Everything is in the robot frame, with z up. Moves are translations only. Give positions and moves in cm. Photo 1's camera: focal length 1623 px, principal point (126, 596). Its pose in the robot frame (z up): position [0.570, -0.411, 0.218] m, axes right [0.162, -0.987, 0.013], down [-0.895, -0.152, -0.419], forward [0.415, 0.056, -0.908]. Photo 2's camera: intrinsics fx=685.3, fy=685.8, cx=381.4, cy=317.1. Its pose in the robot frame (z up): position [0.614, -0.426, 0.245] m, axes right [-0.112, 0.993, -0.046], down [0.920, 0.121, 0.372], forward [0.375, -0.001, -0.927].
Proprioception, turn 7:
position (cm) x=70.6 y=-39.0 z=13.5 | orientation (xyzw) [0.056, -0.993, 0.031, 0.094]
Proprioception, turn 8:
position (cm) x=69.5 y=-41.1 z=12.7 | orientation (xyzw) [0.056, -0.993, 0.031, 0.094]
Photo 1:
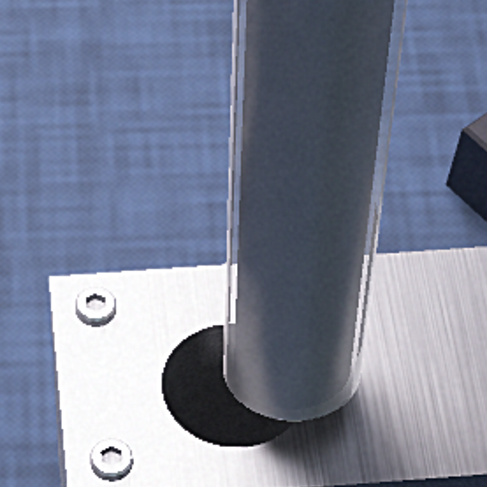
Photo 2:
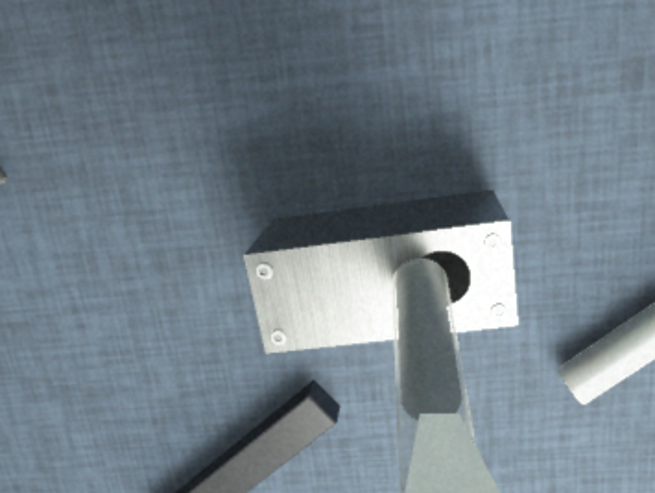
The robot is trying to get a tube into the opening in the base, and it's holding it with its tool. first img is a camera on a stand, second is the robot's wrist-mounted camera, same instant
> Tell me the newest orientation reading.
[0.056, -0.993, 0.031, 0.094]
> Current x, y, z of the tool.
x=69.5 y=-41.1 z=12.7
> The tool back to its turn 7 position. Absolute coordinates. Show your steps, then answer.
Now at x=69.5 y=-41.1 z=12.7
Move by x=1.1 y=2.1 z=0.8
x: 69.5 + 1.1 = 70.6
y: -41.1 + 2.1 = -39.0
z: 12.7 + 0.8 = 13.5
Answer: x=70.6 y=-39.0 z=13.5
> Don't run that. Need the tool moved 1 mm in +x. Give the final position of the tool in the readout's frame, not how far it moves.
x=69.6 y=-41.1 z=12.7
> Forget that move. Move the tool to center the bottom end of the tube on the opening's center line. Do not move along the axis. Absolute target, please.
x=69.4 y=-40.4 z=12.7
